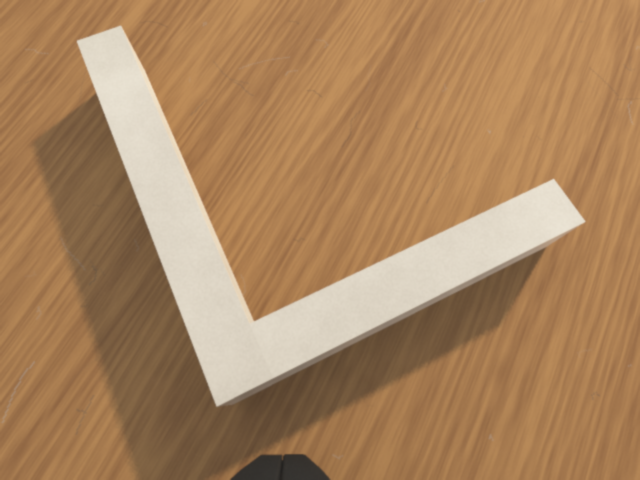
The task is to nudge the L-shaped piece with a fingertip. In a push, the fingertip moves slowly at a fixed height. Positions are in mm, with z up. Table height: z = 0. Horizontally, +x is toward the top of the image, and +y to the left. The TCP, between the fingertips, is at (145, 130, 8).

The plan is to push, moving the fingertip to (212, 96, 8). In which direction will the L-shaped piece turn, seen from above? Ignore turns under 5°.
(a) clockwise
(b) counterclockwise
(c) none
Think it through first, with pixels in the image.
The push goes from (283, 458) to (385, 249).
In the image, it goes mostly up.
The center of mass is at (275, 235). Projected to the push's height, it's at (276, 239).
The push's line passes right of the center of mass.
Pushing up, right of the center of mass, turns it counterclockwise.
Answer: b

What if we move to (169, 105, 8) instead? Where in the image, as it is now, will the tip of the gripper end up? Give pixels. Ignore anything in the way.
(363, 376)

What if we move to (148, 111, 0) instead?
(344, 447)

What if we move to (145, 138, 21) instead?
(251, 465)
